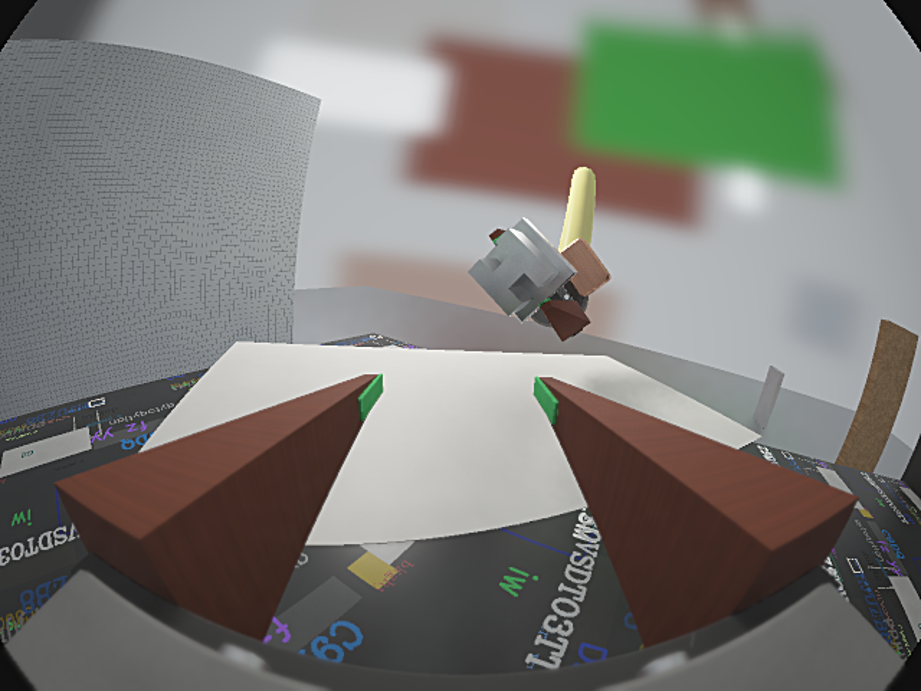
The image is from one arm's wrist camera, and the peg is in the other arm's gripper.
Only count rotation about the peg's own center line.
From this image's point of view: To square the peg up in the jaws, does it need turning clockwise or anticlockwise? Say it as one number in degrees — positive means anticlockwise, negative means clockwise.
-6
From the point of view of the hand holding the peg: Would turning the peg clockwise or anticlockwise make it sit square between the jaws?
anticlockwise
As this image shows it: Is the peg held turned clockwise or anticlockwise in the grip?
anticlockwise
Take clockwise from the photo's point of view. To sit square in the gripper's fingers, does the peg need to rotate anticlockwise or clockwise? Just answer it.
clockwise
